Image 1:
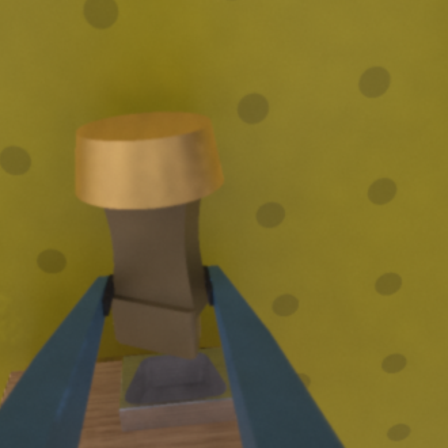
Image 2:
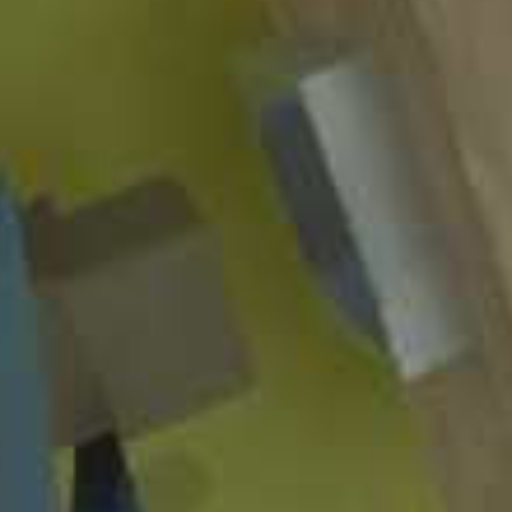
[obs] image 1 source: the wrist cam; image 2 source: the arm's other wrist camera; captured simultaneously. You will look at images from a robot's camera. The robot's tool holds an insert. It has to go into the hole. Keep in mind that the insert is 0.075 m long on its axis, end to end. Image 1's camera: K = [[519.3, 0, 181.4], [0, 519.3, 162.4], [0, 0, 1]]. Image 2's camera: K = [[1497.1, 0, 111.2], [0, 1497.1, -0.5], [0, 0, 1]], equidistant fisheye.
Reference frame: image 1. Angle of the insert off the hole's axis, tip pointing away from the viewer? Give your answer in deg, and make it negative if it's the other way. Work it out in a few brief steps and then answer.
If it were straight, the insert would be seen about 50° from end-on
It's seen about 55° from end-on
Its tail end leans 55 - 50 = 5° away from the viewer, so its tip points toward the viewer
Answer: -5

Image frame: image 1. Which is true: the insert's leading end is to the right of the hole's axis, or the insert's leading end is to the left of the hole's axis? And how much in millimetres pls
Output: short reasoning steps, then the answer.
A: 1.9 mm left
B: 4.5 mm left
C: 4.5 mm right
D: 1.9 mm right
Tip at (165, 336), hole at (174, 375)
Gap along the axis ≈ 12.7 mm
Pushed straight in, it lands at (168, 365)
Its miss has a component of 5.5 px to the left
Scale that way ≈ 2.88 px/mm
Offset = 5.5 / 2.88 = 1.9 mm
Answer: A

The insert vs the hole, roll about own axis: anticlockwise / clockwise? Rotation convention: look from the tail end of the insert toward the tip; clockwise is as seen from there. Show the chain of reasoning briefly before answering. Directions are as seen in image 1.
Across its tip, its midline runs from (129, 328) to (203, 345)
Matched to the hole, that would run from (123, 340) to (206, 332)
So it's rolled about 28° clockwise
Answer: clockwise

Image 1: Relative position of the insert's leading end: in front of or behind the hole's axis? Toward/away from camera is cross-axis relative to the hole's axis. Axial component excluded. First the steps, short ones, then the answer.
Image 1: tip at (165, 336), hole at (174, 375)
Image 2: tip at (210, 266), hole at (314, 215)
Let g be the gap along the axis, d the offset away from image 1's camera, and s the offset to the right in image 1
s ≈ -1.9 mm
In image 1 it looks 12.8 mm out along the axis: 0.72 g + 0.7 d = 12.8
In image 2 it looks 13.7 mm out along the axis: 0.96 g + 0.26 d - 0.08 s = 13.7
Solving: g = 12.7 mm, d = 5.2 mm
Answer: behind
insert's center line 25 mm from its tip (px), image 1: (158, 271)
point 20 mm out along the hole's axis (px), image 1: (169, 329)
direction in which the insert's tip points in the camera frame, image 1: [0.08, 0.96, 0.28]
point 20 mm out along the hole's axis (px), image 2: (161, 287)
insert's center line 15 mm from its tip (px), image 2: (93, 316)
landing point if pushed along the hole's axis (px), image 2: (304, 222)

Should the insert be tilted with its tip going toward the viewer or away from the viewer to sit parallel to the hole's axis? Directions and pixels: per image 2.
away

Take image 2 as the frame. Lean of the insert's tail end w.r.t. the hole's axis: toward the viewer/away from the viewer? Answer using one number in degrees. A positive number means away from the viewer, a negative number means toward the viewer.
5

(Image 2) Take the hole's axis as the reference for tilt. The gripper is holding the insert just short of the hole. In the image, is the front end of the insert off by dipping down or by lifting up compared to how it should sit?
down

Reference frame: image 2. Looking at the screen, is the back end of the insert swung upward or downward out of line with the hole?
upward
